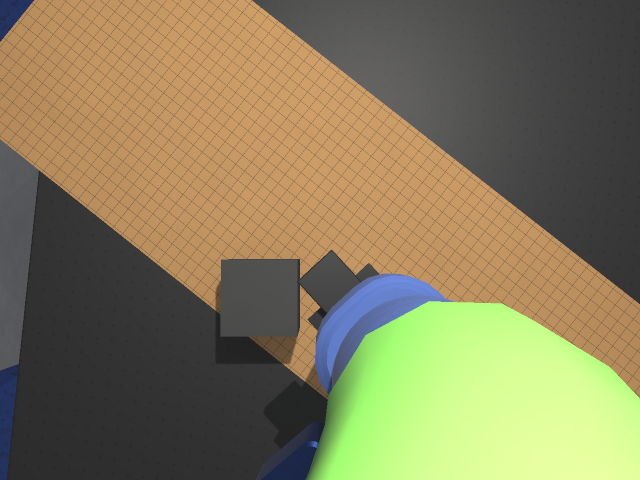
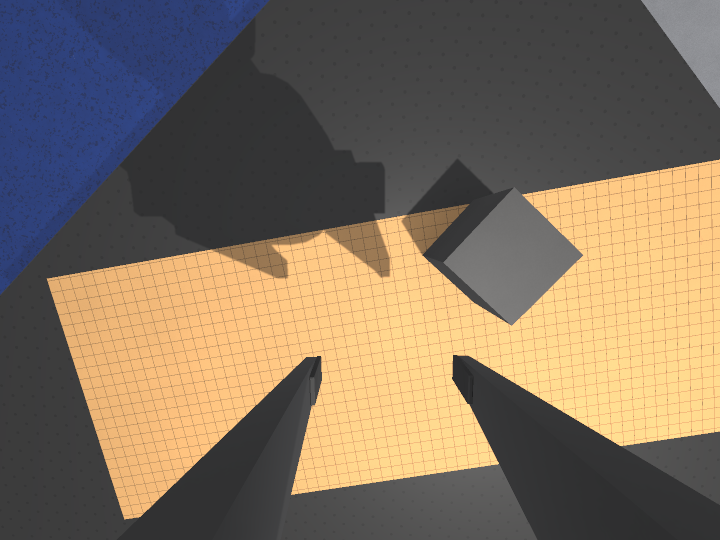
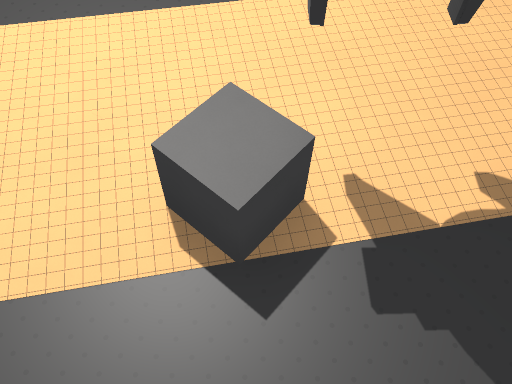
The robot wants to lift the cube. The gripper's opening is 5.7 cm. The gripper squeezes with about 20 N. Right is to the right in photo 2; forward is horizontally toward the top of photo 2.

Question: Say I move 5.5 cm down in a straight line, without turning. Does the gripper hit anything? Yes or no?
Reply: No
